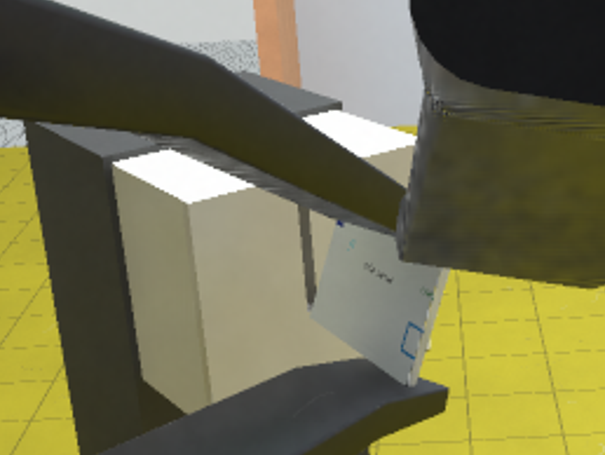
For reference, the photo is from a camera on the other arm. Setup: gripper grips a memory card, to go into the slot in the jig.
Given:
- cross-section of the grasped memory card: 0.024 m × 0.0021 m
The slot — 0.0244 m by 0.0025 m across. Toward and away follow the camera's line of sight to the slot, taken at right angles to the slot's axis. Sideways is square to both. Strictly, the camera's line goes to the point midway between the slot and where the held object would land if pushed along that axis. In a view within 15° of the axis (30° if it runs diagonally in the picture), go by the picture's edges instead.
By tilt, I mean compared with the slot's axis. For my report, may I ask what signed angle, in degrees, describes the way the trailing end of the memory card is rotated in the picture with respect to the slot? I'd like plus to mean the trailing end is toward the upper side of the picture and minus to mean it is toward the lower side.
-4°
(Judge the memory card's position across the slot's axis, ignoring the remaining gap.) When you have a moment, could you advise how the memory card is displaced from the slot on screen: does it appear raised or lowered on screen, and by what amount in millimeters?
Raised, 2 mm
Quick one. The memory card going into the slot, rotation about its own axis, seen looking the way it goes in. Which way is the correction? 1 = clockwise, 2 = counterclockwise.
2
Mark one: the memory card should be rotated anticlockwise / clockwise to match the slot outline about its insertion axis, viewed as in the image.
anticlockwise
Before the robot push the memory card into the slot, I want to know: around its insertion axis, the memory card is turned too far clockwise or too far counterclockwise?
Too far clockwise
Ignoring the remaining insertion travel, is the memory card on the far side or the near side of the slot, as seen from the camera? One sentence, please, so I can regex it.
It is on the near side.
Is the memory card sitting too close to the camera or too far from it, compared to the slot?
Too close
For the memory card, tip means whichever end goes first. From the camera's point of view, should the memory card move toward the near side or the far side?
Toward the far side.
